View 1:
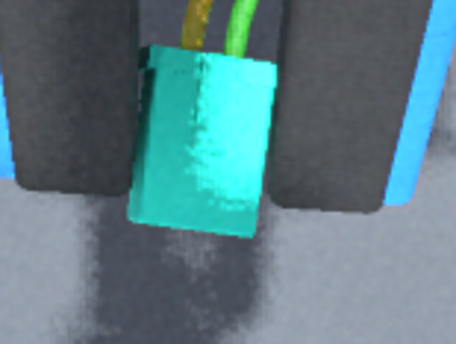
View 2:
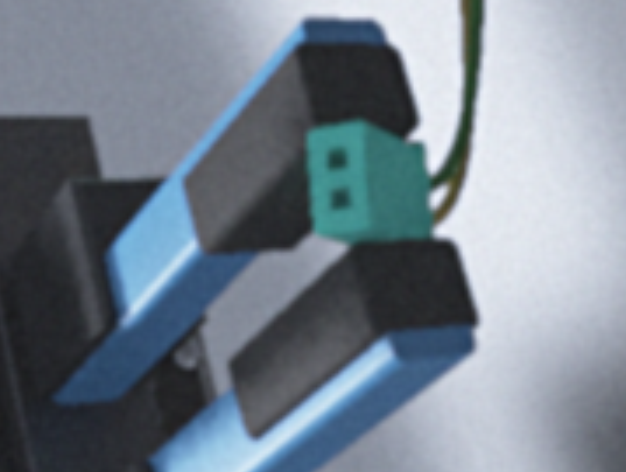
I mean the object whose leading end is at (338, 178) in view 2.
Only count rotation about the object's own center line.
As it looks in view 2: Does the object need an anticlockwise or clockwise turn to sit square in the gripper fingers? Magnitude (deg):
anticlockwise, 13 degrees

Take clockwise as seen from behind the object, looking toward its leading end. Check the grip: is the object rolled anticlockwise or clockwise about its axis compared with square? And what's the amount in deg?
anticlockwise, 13 degrees
